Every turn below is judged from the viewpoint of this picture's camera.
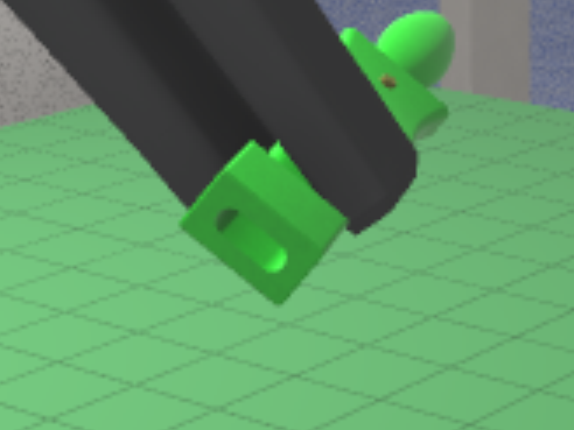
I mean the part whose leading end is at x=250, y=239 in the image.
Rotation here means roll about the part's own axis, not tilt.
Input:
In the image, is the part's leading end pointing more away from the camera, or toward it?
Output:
Toward
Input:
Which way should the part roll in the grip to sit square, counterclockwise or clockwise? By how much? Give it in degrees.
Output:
Clockwise, 14.3°
